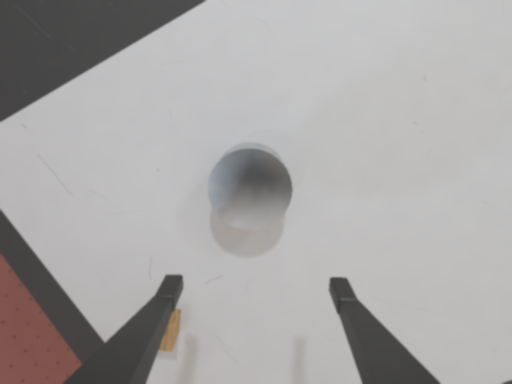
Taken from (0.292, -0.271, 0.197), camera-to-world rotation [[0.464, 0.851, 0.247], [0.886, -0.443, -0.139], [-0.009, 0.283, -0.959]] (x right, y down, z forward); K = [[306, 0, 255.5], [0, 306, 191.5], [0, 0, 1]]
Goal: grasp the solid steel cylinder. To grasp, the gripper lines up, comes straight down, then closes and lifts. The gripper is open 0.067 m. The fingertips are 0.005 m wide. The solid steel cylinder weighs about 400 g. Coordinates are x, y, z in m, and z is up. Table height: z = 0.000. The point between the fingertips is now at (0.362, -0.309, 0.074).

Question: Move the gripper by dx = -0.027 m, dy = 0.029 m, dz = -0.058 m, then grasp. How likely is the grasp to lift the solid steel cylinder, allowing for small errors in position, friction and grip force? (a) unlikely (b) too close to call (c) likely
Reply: a
